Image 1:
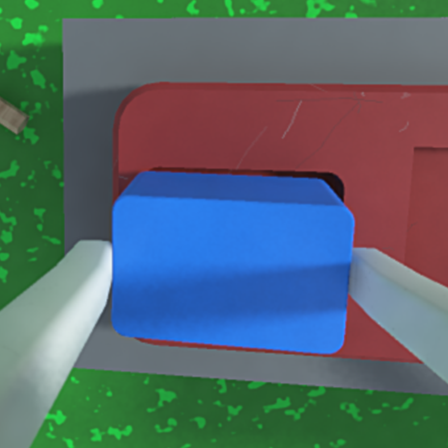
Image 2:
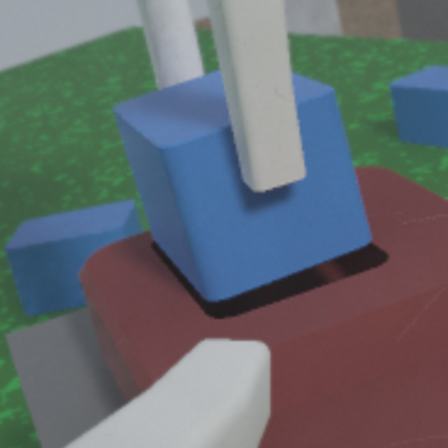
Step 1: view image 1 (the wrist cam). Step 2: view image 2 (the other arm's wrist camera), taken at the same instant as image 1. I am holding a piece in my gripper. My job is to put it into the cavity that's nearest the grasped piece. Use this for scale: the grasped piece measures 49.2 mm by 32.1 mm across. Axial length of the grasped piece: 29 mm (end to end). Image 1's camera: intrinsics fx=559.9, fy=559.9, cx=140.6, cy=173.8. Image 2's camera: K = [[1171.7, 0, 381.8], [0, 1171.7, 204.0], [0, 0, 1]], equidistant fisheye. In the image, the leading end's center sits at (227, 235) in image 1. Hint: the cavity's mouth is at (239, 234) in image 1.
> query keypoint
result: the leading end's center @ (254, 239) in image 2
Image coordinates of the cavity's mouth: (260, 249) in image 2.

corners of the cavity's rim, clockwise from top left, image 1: (141, 166), (345, 172), (336, 303), (140, 291)
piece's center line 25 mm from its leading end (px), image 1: (226, 269)
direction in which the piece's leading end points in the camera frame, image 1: [0.15, -0.19, 0.97]
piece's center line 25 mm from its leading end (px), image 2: (219, 116)
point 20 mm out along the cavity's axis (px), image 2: (237, 151)
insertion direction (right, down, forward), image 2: [0.18, 0.92, 0.34]
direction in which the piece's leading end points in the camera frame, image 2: [0.23, 0.92, 0.33]
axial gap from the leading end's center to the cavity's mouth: 1.3 mm
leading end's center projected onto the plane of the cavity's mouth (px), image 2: (256, 245)
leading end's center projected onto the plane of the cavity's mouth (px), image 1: (226, 233)

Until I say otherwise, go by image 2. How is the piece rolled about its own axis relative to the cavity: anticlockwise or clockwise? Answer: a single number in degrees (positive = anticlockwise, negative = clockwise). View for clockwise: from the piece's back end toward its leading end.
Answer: 0

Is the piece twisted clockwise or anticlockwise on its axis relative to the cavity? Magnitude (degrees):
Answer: 0°

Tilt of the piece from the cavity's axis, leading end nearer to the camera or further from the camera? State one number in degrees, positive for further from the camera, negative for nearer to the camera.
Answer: -1

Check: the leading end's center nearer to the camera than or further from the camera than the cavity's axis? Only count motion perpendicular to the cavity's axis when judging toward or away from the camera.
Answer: further

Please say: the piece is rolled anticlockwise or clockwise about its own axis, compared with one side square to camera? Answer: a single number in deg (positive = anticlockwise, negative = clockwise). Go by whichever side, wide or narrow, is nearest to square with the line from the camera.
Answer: +12

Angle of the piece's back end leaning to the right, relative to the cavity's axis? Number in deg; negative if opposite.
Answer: -3

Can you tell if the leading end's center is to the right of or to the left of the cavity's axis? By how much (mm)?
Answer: left, 0.7 mm

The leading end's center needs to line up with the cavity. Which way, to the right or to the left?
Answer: right
